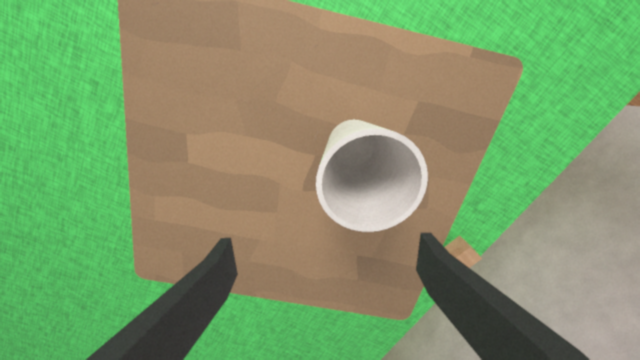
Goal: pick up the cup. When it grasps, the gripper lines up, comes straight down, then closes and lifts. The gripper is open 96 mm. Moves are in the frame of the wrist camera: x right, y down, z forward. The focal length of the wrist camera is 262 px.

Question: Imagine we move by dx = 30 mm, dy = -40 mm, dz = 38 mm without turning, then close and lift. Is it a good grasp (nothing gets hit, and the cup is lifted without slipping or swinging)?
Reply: Yes.
